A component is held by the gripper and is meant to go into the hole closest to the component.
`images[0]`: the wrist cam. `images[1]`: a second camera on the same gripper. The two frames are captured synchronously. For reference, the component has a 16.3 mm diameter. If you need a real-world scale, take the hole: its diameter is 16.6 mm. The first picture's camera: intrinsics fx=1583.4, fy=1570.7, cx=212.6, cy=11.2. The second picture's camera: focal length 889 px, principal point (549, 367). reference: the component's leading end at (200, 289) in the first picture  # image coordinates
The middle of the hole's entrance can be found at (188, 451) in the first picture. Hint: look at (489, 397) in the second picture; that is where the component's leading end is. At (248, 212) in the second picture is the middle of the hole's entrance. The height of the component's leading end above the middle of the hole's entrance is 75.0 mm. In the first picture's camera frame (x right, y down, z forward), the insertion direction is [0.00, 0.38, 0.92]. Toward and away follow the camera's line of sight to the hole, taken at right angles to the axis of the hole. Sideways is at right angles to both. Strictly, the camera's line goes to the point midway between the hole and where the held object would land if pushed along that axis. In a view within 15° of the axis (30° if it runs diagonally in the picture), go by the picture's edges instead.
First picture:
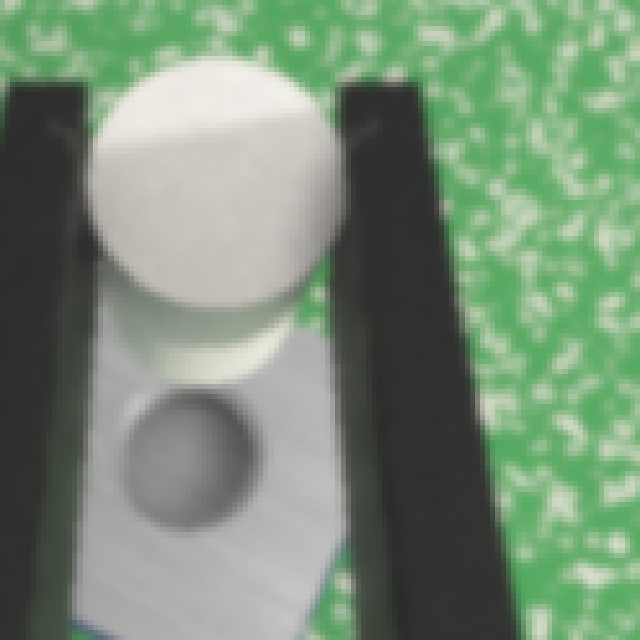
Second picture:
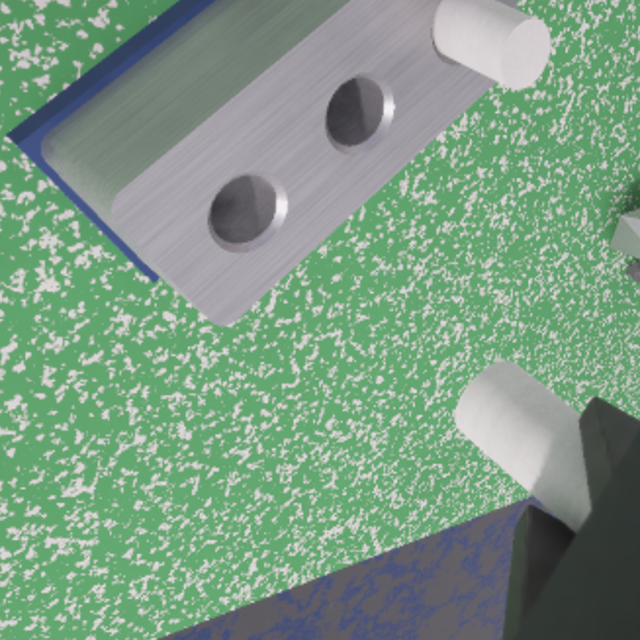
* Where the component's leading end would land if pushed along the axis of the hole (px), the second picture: (261, 226)
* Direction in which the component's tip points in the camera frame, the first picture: [-0.04, 0.34, 0.94]
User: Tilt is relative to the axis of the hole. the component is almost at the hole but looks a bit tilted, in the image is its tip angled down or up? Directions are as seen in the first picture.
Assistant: its tip is angled up.
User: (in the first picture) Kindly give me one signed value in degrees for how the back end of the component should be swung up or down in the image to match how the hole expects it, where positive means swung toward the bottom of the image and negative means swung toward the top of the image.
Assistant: -2°
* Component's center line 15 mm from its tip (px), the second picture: (543, 443)
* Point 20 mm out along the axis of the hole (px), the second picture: (301, 252)
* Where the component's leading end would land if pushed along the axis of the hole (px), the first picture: (204, 413)
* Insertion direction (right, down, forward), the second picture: [-0.72, -0.50, 0.48]
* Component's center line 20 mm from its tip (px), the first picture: (207, 241)
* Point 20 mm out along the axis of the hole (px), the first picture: (186, 431)
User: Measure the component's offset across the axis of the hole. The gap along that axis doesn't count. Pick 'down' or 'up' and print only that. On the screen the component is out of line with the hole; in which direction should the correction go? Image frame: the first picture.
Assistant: down
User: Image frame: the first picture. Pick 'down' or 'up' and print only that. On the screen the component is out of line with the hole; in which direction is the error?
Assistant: up
